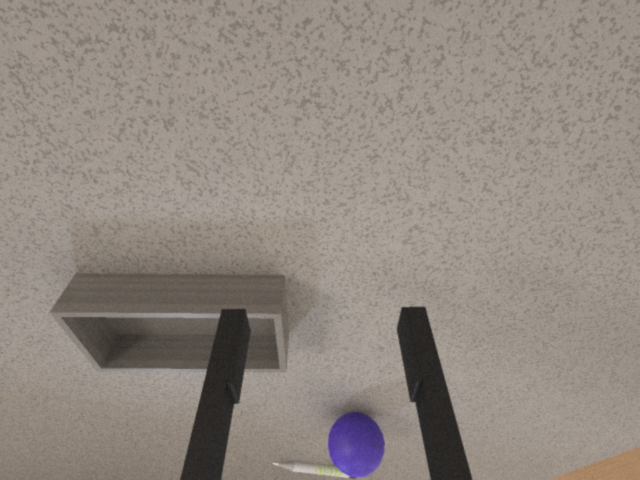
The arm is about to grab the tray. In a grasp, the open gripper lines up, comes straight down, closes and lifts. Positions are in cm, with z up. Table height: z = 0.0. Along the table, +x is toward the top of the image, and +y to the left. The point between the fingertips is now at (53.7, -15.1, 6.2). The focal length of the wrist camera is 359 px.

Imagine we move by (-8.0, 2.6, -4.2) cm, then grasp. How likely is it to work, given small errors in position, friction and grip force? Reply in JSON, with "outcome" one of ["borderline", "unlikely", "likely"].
{"outcome": "likely"}

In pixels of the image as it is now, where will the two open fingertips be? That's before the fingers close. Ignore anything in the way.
(233, 339) and (325, 338)

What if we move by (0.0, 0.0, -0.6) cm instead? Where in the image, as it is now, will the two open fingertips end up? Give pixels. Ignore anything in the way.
(250, 305) and (395, 303)

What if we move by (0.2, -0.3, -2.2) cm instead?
(263, 271) and (397, 269)

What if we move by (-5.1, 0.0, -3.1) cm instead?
(269, 326) and (374, 325)

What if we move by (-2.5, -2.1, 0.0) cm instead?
(306, 355) and (439, 354)
